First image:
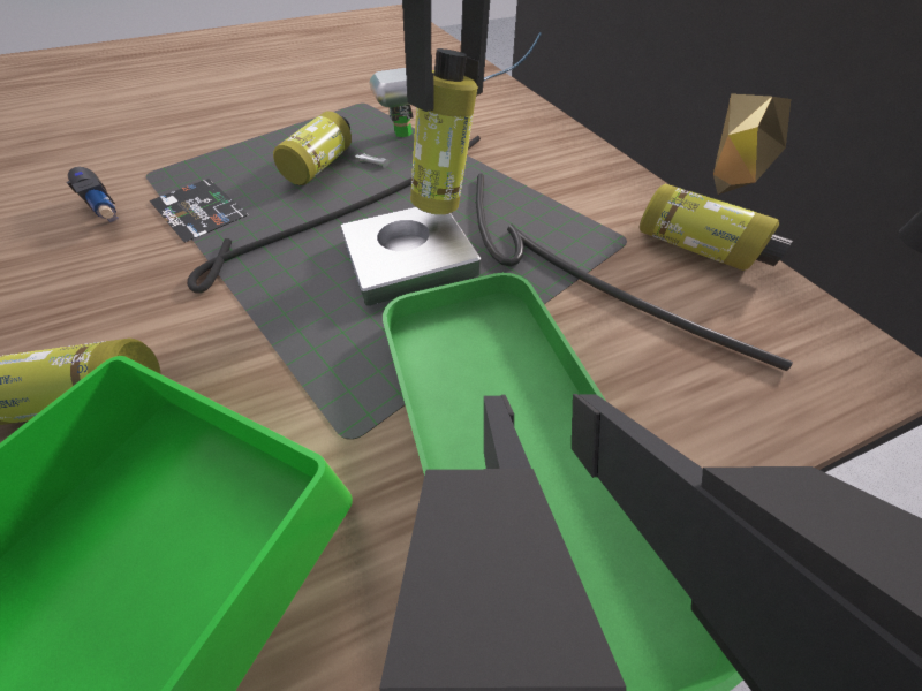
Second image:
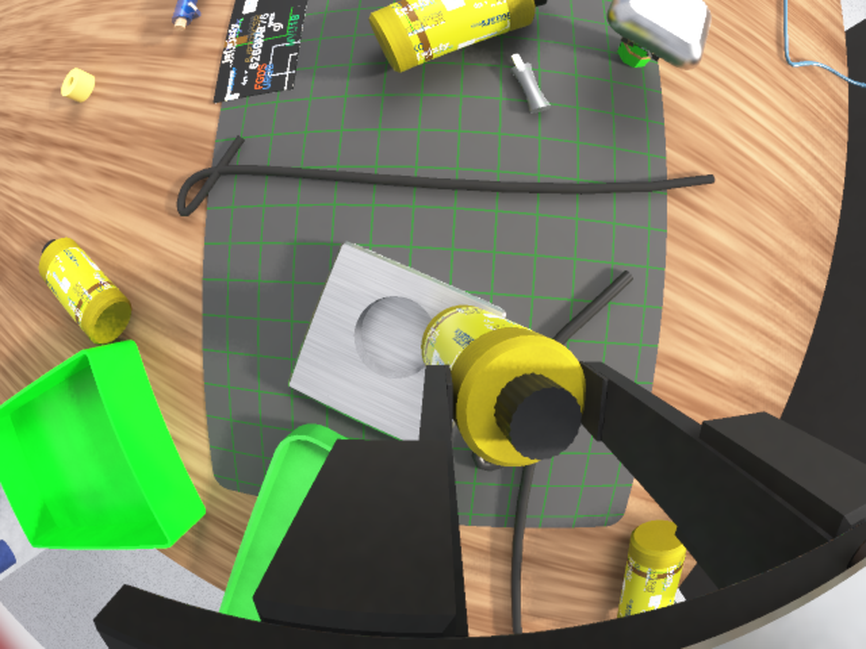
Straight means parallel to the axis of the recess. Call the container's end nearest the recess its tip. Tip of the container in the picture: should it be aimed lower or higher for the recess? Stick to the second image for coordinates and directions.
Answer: lower
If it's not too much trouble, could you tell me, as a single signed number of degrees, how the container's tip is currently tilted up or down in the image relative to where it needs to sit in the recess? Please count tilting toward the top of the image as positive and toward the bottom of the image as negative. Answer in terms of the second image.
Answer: +2°
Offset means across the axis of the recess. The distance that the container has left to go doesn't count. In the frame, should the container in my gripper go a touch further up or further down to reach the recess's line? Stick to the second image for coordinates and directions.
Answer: up
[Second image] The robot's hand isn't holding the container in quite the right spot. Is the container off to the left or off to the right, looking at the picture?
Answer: It's off to the right.
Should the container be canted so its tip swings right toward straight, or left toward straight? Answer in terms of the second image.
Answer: Right
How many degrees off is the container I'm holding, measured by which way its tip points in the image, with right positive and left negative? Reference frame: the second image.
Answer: -12°
